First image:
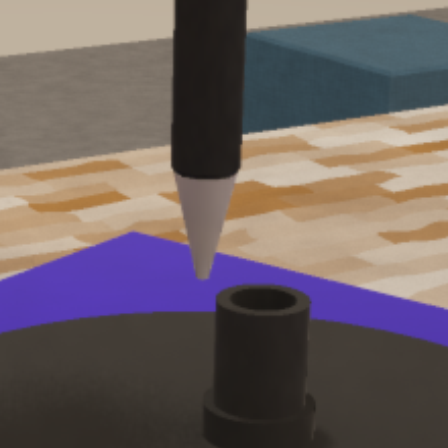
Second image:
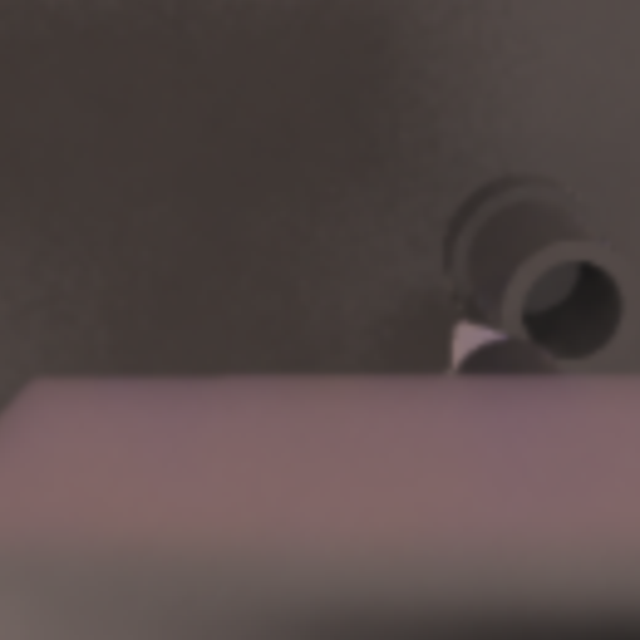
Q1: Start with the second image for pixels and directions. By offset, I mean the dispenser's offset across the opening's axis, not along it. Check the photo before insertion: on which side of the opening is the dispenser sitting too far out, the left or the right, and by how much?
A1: The left, 15.5 mm
